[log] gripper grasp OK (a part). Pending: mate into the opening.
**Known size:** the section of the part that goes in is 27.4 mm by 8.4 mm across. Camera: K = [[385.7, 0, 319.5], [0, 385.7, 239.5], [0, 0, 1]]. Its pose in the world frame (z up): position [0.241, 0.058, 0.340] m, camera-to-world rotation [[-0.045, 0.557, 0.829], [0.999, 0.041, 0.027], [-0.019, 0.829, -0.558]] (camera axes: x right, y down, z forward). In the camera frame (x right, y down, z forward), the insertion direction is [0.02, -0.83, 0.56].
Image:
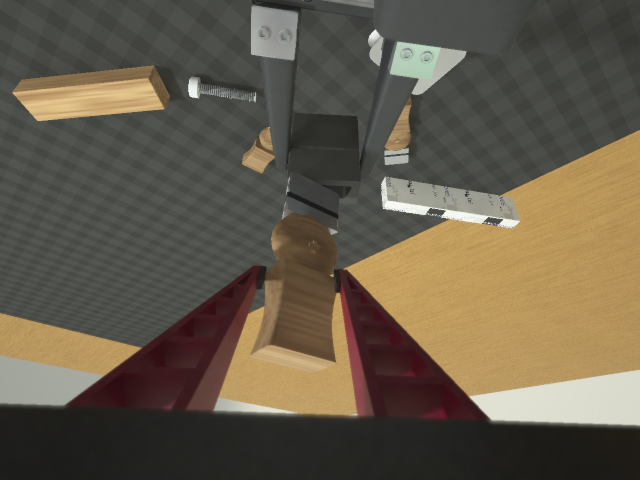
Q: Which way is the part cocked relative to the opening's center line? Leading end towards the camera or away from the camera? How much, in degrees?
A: 0.6 deg away
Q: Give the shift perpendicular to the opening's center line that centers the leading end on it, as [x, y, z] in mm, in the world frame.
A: [6.5, 5.4, 0.0]
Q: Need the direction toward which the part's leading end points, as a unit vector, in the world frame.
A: [0.01, 0.05, -1.00]
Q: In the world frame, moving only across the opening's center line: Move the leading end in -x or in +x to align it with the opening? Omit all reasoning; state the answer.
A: +x
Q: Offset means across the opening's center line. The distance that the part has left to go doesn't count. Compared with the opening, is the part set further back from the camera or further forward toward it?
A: Further forward
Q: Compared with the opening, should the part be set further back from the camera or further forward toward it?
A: Further back
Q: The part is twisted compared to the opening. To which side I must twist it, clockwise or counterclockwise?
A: Counterclockwise
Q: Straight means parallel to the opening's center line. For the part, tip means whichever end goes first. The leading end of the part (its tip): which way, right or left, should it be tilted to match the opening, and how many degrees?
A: Left, 2.7°
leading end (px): [312, 187]
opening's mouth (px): [322, 191]
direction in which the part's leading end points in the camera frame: [0.07, -0.82, 0.57]
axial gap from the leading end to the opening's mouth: 3.4 mm
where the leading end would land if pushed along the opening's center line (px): [312, 182]
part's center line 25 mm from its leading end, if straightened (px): [310, 229]
